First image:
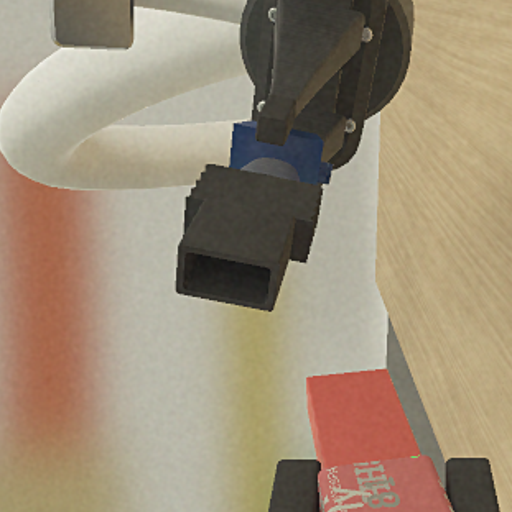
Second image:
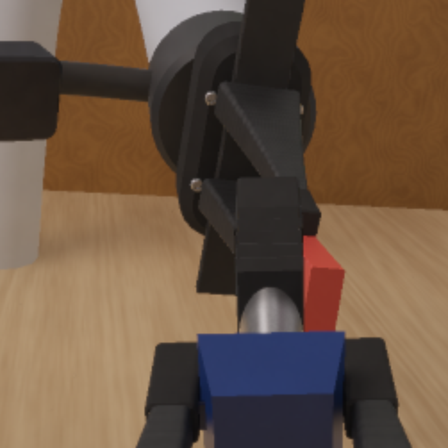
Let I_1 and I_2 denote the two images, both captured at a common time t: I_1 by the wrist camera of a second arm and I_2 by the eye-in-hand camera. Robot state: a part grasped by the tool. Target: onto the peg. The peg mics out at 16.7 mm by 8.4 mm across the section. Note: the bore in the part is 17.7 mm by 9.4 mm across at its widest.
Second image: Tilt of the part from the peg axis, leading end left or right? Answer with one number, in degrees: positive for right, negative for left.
10
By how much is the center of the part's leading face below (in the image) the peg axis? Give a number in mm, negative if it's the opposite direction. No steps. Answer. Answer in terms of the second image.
-25.1
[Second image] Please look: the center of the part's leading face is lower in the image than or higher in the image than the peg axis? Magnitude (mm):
higher, 25.1 mm
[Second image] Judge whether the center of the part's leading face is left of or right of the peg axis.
left
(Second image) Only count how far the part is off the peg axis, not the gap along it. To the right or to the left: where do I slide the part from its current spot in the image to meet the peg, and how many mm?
To the right, 16.4 mm
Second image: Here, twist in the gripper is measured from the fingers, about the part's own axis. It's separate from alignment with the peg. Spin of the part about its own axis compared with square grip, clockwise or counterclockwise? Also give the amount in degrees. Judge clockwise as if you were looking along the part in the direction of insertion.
0°
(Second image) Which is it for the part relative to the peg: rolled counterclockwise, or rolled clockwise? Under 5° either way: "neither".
counterclockwise
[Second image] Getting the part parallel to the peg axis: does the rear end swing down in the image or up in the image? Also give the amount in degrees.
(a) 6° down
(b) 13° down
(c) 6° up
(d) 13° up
d
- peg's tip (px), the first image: [347, 390]
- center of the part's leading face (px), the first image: [226, 278]
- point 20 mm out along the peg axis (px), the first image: [334, 344]
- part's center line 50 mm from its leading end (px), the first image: [270, 177]
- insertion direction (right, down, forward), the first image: [0.19, 0.40, -0.90]
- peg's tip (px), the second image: [323, 301]
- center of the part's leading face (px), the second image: [268, 221]
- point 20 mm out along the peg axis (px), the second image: [347, 334]
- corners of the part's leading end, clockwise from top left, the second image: [236, 177], [298, 176], [299, 264], [239, 265]
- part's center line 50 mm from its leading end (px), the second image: [272, 376]
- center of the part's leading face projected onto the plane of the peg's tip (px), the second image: [254, 202]
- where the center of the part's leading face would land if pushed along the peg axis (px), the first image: [227, 312]
